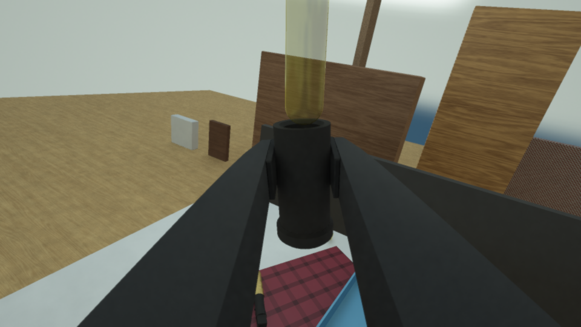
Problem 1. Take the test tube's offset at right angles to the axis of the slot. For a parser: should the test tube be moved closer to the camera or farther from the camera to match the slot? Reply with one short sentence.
It should be moved farther from the camera.

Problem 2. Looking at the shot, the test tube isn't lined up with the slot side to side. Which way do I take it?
Left

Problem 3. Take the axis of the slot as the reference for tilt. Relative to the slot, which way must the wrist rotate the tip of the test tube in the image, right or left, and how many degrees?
Right, 3 degrees

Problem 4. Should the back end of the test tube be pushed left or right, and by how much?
Left, 3°
